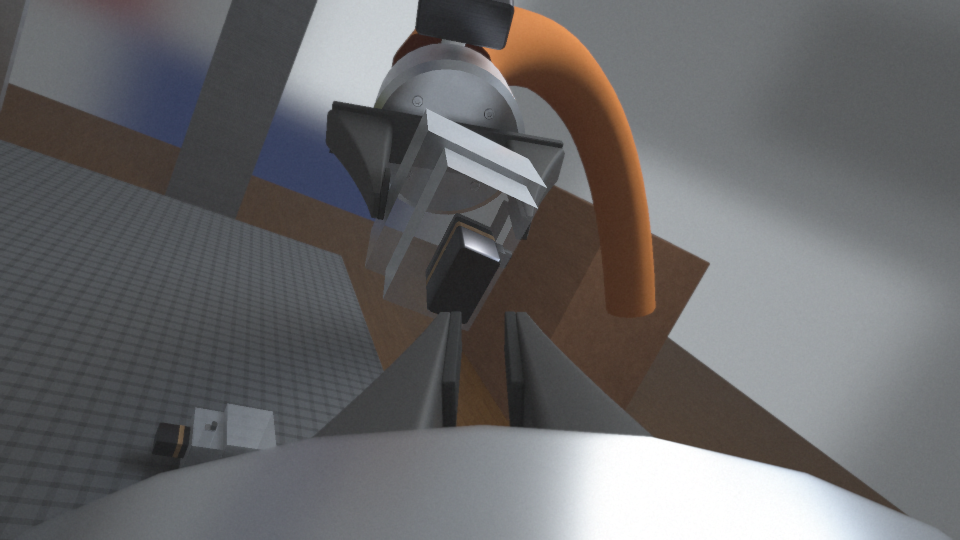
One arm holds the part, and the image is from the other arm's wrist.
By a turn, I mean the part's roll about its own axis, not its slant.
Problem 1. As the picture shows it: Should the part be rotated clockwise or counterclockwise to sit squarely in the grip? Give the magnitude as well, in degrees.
counterclockwise, 16.4 deg
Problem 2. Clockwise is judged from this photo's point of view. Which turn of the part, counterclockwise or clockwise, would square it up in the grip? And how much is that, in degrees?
counterclockwise, 16.4 deg
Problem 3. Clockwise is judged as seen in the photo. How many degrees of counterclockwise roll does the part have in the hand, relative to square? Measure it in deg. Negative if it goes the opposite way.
-16.4
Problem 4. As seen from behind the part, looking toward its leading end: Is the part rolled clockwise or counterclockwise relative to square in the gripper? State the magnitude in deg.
counterclockwise, 16.4 deg
